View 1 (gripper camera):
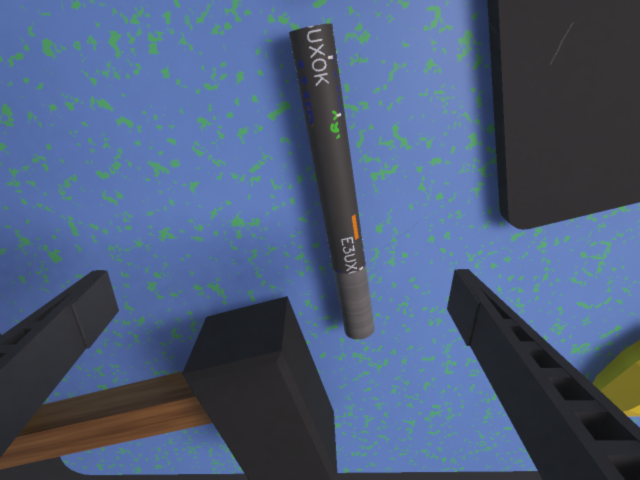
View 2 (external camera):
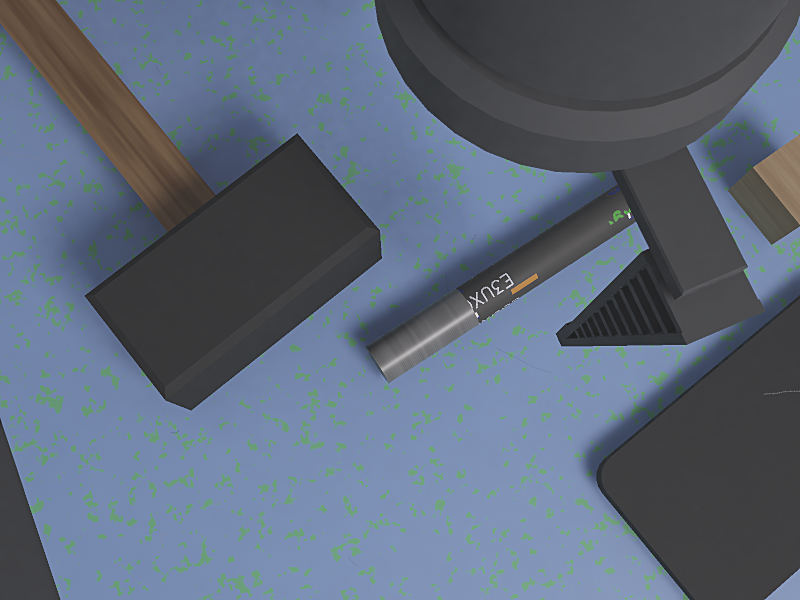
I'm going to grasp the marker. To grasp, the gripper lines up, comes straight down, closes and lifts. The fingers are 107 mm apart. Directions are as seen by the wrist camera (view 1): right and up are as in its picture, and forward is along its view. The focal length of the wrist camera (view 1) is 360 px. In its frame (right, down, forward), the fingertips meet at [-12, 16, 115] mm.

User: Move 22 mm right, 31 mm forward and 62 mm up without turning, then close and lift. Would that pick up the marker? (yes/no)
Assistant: yes

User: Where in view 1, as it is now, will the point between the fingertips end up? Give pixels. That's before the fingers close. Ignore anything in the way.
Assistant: [344, 126]

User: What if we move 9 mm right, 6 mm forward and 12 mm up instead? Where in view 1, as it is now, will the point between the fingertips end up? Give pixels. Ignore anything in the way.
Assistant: [312, 252]

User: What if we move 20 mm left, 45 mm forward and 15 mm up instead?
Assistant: [248, 242]
